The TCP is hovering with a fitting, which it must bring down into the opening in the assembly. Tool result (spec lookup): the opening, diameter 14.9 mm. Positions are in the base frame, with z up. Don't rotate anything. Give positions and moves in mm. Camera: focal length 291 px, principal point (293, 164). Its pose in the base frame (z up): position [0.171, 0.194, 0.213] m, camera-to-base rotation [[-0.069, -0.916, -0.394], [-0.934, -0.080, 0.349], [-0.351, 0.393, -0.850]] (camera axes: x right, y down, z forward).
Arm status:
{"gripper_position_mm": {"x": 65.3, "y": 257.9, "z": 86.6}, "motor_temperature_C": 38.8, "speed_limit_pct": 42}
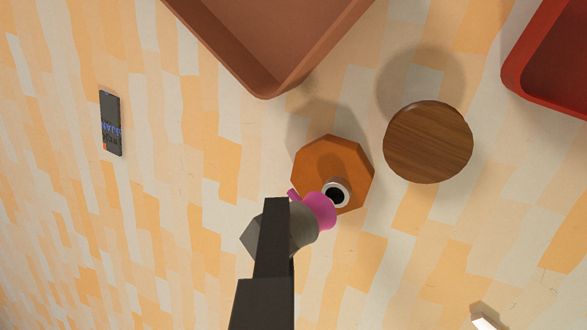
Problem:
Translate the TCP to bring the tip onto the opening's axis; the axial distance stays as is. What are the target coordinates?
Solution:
{"x": 65.4, "y": 256.3, "z": 86.6}

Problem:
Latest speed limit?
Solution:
42%
